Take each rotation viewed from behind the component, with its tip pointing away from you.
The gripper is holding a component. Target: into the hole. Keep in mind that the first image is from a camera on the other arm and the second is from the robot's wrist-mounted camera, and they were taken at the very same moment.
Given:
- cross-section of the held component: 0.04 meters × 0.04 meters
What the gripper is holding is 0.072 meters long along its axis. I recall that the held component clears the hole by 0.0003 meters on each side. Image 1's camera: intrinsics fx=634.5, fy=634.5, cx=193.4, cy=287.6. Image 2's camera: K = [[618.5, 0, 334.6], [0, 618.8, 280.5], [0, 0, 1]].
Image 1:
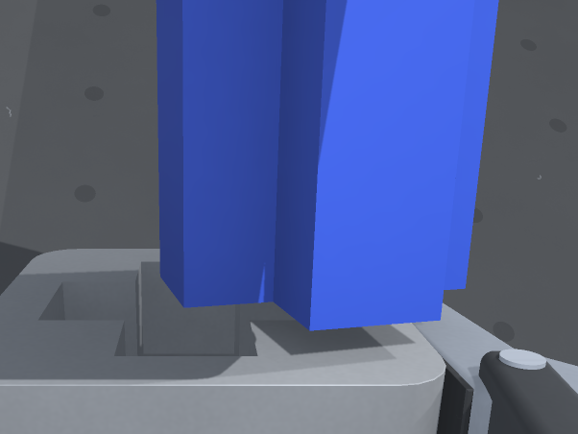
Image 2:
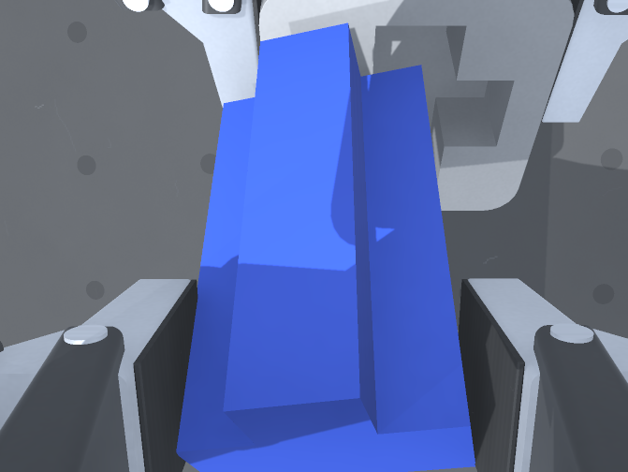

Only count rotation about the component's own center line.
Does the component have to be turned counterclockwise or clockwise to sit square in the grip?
clockwise
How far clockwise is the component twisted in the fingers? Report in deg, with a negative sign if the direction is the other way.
-13.3
